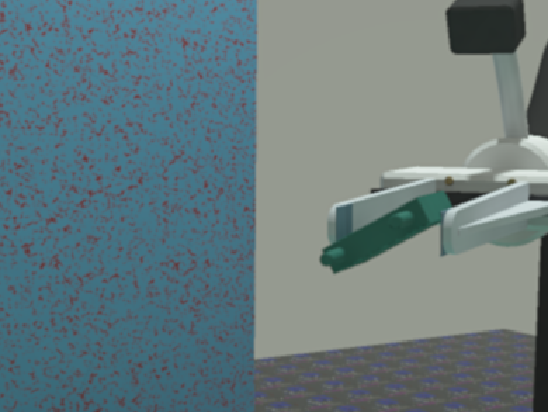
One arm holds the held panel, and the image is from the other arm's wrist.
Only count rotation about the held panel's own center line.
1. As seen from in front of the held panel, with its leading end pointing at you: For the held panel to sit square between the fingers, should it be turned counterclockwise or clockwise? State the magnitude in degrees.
clockwise, 29 degrees

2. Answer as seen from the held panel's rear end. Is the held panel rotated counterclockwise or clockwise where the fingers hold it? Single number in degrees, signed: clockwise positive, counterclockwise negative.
29

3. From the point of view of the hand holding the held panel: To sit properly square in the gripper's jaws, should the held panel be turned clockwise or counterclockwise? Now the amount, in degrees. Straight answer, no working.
counterclockwise, 29 degrees

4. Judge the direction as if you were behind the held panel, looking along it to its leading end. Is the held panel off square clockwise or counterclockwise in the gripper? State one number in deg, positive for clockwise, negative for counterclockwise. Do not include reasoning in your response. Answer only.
29
